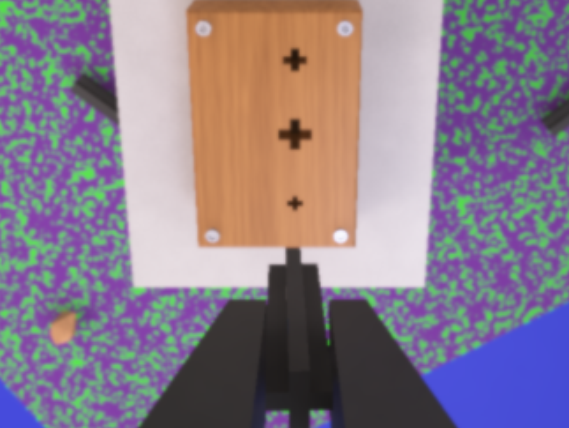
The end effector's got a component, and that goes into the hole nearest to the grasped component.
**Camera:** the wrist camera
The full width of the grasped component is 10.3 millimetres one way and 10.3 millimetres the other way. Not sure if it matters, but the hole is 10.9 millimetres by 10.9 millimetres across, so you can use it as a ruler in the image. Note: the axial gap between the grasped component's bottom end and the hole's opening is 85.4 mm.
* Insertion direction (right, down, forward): [0.00, -0.31, 0.95]
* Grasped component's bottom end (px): (293, 270)
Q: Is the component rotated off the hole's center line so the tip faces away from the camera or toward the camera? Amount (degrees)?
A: 5 degrees away
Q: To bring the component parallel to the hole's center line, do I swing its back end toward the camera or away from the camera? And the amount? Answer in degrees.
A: 5 degrees away
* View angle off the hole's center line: 21 degrees
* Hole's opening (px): (295, 134)
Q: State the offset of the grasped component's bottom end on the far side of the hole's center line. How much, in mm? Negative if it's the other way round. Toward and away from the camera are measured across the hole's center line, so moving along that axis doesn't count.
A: -2
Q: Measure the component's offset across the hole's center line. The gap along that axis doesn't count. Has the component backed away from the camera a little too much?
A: No
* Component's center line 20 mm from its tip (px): (295, 323)
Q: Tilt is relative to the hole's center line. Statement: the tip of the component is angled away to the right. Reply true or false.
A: false
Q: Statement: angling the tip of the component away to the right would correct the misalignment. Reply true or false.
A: true
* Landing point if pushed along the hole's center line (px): (294, 127)
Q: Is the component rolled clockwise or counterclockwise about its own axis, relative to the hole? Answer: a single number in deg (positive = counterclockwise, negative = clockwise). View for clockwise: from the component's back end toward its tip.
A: 0
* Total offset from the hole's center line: 2 mm
